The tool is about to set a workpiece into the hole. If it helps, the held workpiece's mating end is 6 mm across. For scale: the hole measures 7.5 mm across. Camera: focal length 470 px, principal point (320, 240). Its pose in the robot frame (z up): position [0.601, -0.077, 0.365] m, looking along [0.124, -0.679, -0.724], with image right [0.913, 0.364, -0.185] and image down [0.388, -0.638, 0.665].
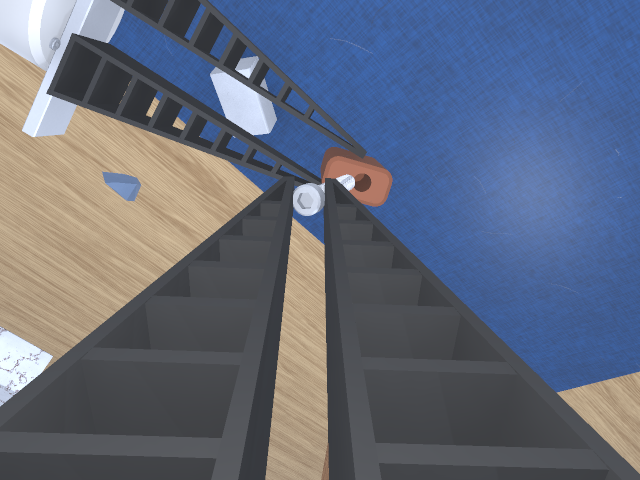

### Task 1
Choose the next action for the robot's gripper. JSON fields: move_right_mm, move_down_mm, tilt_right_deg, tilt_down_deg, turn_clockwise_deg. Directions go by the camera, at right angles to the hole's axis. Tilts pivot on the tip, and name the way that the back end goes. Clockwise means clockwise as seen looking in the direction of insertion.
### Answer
{"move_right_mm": 6.5, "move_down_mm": 2.1, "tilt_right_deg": 21, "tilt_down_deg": 1, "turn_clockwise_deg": 0}

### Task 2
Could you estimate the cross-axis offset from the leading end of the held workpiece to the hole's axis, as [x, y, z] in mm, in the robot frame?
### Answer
[6.8, 0.6, -0.3]

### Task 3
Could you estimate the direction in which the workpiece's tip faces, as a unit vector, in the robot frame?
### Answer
[0.34, -0.34, -0.88]

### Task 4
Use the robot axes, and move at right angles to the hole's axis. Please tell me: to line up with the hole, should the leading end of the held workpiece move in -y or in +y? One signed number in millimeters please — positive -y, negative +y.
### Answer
-0.6
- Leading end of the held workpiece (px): (348, 182)
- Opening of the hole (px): (361, 182)
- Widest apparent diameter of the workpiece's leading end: 15 px
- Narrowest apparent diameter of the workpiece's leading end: 14 px
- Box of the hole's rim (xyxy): [352, 173, 371, 191]
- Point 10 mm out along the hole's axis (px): (364, 186)
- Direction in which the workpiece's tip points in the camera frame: [0.35, -0.24, 0.91]

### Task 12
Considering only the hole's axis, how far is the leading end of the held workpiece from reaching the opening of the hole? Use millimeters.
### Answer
Hard to tell from nearly end-on: probably 0 to 15 mm. A look from the side would help.
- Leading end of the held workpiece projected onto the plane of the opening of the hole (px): (345, 177)
